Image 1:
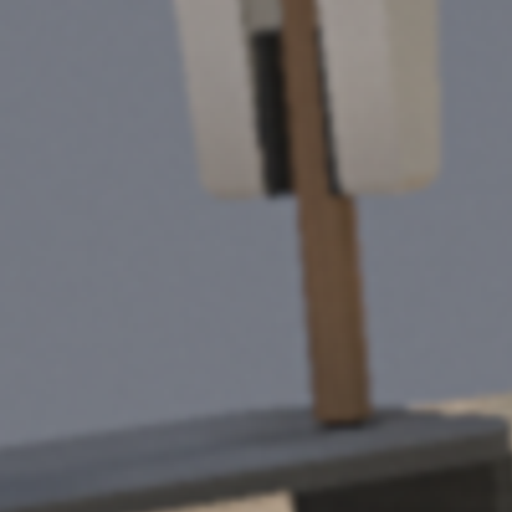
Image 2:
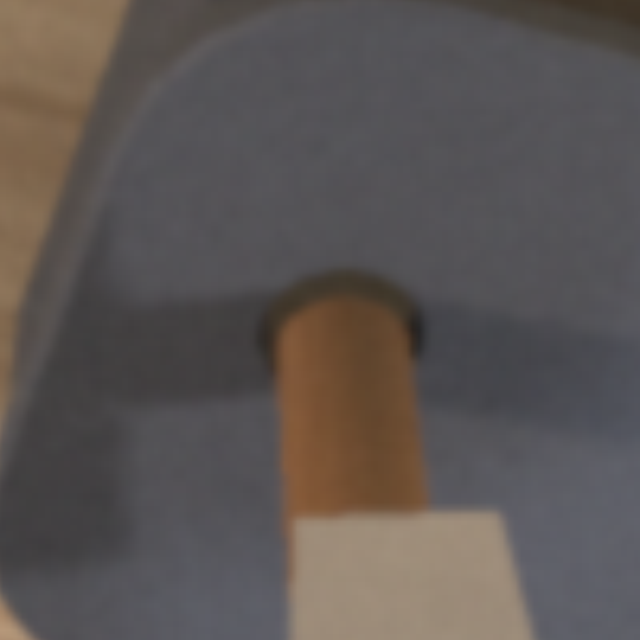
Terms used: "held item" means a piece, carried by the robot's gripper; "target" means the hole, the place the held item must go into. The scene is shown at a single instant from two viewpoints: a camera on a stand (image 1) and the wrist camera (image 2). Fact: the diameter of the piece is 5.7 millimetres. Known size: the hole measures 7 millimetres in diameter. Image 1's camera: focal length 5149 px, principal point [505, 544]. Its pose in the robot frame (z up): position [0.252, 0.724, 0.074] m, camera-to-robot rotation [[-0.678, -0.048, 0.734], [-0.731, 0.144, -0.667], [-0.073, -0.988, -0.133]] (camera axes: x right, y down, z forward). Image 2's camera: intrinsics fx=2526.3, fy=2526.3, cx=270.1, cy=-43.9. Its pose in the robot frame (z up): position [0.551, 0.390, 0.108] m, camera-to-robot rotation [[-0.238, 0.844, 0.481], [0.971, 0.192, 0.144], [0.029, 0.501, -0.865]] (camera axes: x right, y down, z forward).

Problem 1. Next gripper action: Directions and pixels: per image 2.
It's lined up and straight, so push it straight in.
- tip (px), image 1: [343, 420]
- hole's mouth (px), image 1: [343, 426]
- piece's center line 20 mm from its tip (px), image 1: [326, 207]
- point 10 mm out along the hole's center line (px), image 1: [335, 320]
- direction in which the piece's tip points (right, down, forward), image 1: [0.07, 0.99, 0.13]
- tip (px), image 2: [342, 345]
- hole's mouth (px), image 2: [342, 336]
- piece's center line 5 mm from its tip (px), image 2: [349, 422]
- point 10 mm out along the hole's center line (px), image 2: [355, 496]
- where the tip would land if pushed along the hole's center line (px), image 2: [342, 336]
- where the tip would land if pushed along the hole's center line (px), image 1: [343, 426]
